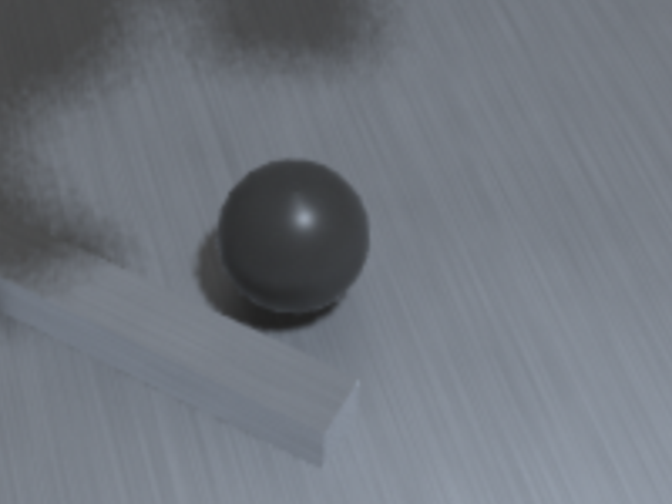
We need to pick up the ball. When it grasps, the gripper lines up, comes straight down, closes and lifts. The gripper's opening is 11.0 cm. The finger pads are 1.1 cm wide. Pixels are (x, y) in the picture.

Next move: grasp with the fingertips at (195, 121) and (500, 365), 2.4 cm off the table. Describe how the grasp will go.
It's held firmly, and lifts cleanly.
